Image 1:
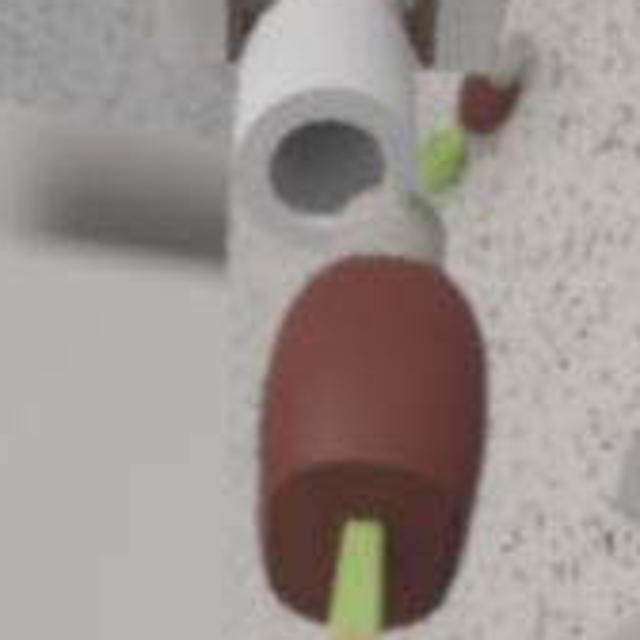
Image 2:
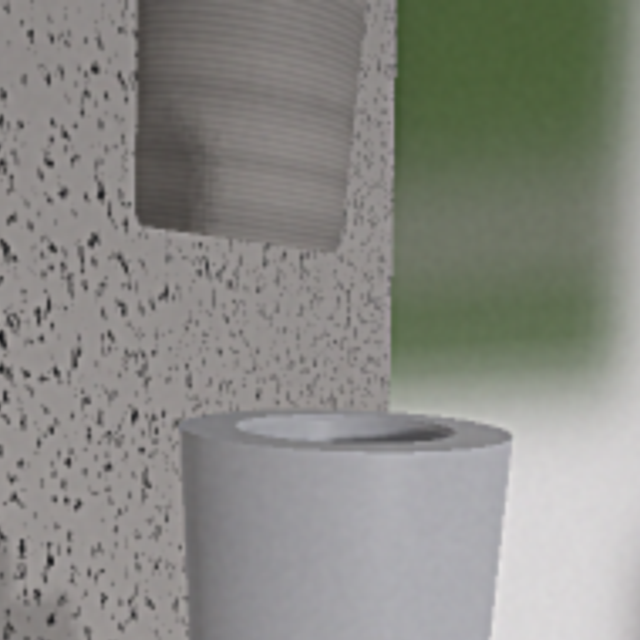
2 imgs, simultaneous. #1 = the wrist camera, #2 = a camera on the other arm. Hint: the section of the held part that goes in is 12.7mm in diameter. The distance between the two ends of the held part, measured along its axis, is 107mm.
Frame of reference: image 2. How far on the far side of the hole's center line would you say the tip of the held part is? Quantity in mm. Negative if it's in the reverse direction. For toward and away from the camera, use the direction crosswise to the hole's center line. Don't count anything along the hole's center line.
0
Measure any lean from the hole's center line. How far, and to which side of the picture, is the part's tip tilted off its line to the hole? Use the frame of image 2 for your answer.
5° to the left
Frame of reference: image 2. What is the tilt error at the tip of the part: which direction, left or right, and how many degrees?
Left, 5°
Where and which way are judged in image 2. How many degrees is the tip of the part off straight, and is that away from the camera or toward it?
2°, away from the camera
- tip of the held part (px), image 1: (390, 233)
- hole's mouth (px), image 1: (328, 174)
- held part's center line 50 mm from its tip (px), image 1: (359, 563)
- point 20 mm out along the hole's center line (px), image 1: (329, 284)
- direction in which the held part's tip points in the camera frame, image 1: [0.09, -0.79, 0.60]
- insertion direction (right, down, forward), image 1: [0.00, -0.81, 0.58]
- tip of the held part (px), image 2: (238, 240)
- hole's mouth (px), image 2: (346, 427)
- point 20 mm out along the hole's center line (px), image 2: (358, 55)
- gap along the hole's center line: 11 mm
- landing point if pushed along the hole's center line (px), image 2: (241, 423)
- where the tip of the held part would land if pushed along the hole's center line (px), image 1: (388, 177)
